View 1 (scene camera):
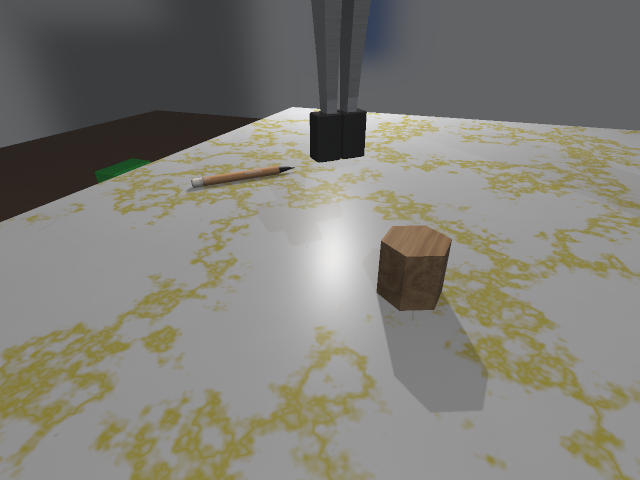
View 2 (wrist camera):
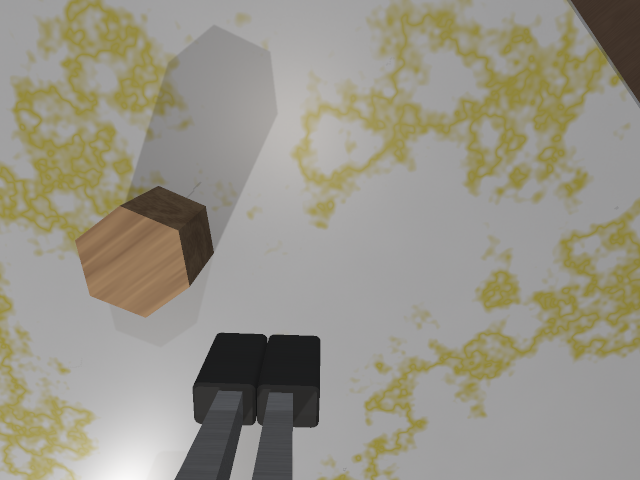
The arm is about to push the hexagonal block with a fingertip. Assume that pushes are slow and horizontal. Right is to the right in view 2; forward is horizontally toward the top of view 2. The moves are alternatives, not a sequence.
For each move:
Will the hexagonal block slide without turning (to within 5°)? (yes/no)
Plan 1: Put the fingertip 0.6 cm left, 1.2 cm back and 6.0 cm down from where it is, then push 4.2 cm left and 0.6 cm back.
no
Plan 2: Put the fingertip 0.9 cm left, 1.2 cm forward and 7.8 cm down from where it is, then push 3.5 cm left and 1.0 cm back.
yes
